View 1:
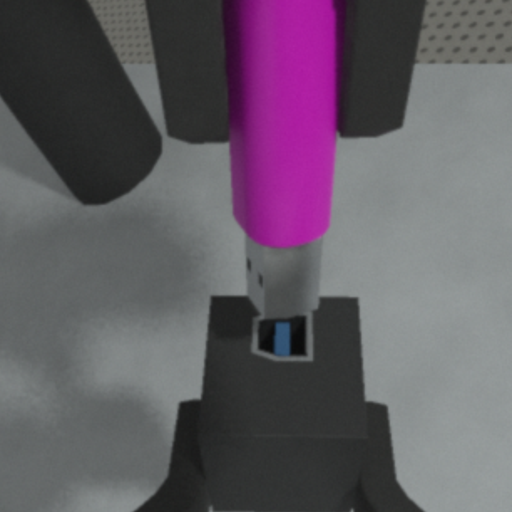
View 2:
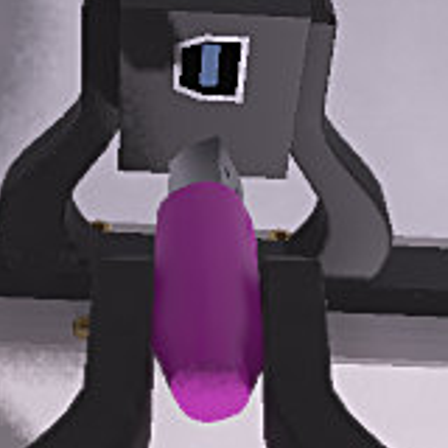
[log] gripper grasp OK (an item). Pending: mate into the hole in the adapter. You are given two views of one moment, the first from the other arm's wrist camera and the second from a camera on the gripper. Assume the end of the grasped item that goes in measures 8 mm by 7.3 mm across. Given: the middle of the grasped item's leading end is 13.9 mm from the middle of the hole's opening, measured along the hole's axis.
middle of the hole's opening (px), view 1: (282,335)
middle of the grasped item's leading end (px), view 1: (280,300)
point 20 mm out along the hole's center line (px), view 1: (283,235)
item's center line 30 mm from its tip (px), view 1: (283,59)
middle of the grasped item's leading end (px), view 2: (204,169)
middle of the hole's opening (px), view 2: (209,68)
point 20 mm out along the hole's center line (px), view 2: (210,165)
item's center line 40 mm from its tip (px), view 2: (209,383)
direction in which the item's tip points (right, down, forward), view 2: [0.00, -0.62, 0.78]
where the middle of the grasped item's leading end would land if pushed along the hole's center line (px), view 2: (204,103)
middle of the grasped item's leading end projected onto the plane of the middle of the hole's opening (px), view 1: (279,363)
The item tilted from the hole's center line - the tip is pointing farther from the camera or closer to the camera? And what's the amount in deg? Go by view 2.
farther, 8°
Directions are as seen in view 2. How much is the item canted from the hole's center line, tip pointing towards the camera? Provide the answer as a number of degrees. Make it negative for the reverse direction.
-8
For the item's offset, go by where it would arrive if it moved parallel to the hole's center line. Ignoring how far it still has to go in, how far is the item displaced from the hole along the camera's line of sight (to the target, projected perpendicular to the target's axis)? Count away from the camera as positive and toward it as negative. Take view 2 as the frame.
+5.6 mm
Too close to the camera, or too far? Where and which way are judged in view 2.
Too far.
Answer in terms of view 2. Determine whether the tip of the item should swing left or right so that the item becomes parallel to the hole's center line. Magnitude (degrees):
right, 1°
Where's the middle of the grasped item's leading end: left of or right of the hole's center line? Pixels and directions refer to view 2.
left
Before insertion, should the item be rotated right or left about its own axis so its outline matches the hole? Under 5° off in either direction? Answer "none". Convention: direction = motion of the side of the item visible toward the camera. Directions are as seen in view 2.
right
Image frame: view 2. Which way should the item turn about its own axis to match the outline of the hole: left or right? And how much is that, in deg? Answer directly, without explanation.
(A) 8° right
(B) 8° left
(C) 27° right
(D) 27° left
C
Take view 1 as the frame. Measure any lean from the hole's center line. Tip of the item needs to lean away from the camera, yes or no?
Yes
